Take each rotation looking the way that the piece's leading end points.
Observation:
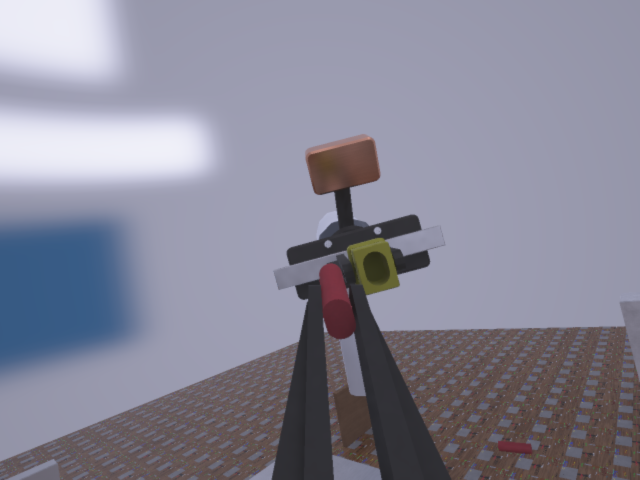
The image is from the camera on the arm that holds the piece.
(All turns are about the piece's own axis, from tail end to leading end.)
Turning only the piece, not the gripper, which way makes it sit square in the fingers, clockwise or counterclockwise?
clockwise
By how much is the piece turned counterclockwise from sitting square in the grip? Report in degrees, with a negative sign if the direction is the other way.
15
